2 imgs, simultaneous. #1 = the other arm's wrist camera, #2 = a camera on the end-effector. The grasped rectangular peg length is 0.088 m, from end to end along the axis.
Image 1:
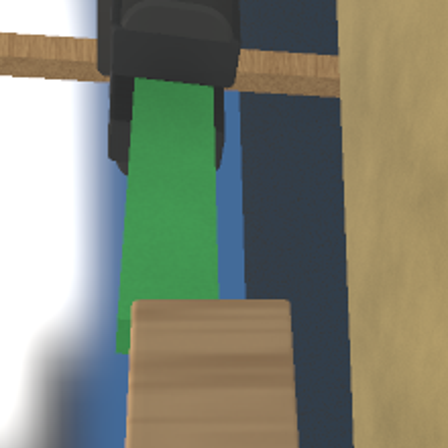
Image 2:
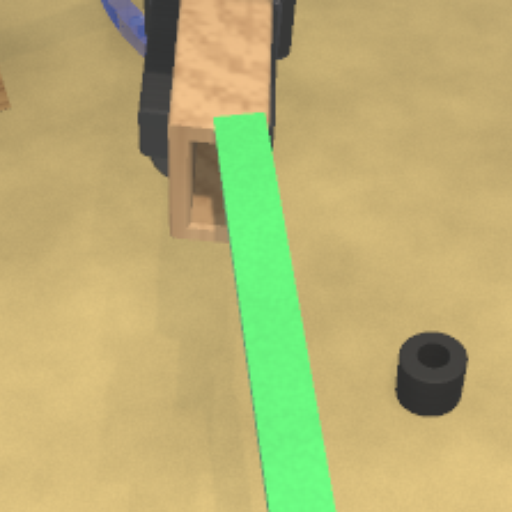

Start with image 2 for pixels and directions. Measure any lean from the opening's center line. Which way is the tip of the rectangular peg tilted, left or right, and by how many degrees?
Left, 8.2 degrees
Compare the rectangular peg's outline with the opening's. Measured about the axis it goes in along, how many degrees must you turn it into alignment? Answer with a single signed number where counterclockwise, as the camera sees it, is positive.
-7.7 degrees
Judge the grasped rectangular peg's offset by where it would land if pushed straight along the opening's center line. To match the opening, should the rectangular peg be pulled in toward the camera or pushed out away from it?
Pushed out
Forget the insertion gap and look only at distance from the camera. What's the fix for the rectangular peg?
Move it away from the camera.
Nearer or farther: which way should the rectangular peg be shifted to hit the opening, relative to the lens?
Farther
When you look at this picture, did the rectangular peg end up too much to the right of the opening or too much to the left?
right
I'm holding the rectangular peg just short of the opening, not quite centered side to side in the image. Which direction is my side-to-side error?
Rightward.
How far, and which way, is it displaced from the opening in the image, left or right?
3.7 mm right
